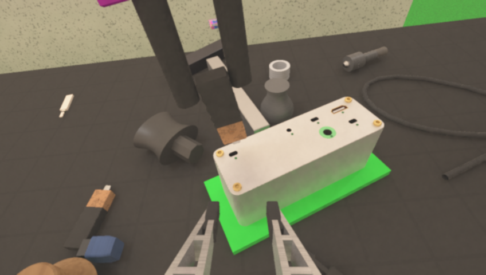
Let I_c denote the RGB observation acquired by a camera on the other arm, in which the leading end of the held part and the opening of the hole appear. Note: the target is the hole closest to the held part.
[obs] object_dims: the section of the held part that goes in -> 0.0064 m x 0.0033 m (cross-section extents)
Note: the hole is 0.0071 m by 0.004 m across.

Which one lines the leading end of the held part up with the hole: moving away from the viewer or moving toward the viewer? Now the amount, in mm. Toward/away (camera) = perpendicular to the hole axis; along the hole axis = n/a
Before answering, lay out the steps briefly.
Lower end at (236, 142), hole at (233, 153)
Gap along the axis ≈ 11.6 mm
Pushed straight in, it lands at (238, 152)
Its miss has a component of 0.7 px away from the viewer
Scale that way ≈ 1.04 px/mm
Offset = 0.7 / 1.04 = 0.7 mm
=> toward, 0.7 mm
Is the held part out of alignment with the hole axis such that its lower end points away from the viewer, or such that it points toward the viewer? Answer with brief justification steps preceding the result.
If it were straight, the held part would be seen about 41° from end-on
It's seen about 40° from end-on
Its top leans 41 - 40 = 1° toward the viewer, so its lower end points away from the viewer
=> away
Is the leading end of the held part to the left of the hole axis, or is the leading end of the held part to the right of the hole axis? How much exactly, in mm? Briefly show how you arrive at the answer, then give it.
Lower end at (236, 142), hole at (233, 153)
Gap along the axis ≈ 11.6 mm
Pushed straight in, it lands at (238, 152)
Its miss has a component of 5.3 px to the right
Scale that way ≈ 1.34 px/mm
Offset = 5.3 / 1.34 = 4.0 mm
=> right, 4.0 mm
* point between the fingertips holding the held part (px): (215, 93)
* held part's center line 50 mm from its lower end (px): (215, 88)
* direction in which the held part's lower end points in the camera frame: [0.21, 0.61, 0.76]
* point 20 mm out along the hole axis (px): (229, 135)
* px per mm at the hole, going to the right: 1.3
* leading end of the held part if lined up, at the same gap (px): (231, 143)
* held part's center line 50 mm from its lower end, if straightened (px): (226, 84)
